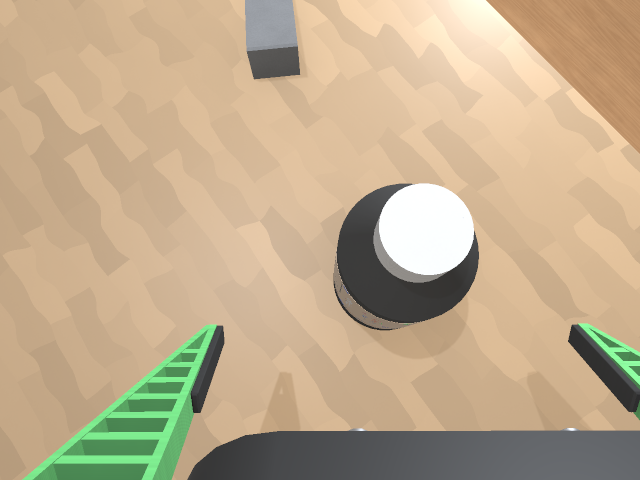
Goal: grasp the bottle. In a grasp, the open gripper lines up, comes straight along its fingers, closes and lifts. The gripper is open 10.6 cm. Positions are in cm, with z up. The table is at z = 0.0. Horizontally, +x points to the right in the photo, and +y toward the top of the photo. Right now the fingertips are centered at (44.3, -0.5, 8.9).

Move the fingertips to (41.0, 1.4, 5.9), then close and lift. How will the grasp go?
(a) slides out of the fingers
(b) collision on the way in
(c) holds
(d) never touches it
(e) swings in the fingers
b

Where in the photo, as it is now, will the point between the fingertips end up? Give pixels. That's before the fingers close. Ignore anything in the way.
(294, 284)

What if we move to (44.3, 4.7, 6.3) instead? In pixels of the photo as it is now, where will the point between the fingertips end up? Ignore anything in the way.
(380, 198)

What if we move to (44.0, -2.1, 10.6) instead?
(395, 390)

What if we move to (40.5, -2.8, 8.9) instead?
(271, 410)

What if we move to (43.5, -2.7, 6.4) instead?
(363, 400)

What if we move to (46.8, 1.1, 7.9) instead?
(463, 284)

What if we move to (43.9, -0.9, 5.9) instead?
(373, 346)

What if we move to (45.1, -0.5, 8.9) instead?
(419, 331)
